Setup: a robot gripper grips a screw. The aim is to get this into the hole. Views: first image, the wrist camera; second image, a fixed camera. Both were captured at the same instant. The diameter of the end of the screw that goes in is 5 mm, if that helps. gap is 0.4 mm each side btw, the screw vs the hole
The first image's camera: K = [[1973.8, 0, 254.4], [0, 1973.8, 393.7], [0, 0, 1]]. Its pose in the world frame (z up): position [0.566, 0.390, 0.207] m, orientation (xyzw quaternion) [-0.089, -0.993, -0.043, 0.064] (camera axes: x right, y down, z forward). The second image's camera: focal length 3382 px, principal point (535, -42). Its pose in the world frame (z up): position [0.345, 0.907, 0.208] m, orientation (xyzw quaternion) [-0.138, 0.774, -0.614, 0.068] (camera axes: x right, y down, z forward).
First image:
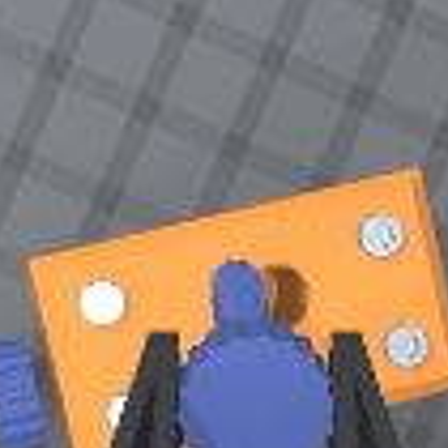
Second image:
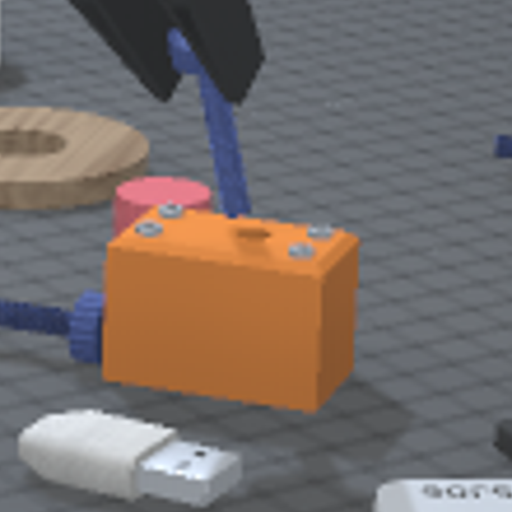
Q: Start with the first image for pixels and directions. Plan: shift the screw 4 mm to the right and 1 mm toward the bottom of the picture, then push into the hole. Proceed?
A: No. Tilt the screw's back end 4.5 degrees to the right and 15.2 degrees toward the top of the picture, pivoting on its tip. Then make that move, and slide it straight in.
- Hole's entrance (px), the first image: (279, 297)
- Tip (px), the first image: (236, 284)
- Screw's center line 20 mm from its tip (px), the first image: (247, 352)
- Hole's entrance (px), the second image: (254, 233)
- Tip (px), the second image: (237, 211)
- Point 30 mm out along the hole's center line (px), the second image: (262, 61)
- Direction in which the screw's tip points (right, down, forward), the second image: [0.13, 0.90, 0.42]
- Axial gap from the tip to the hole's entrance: 3 mm
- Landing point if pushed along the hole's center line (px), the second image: (236, 226)
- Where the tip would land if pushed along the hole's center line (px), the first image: (233, 283)
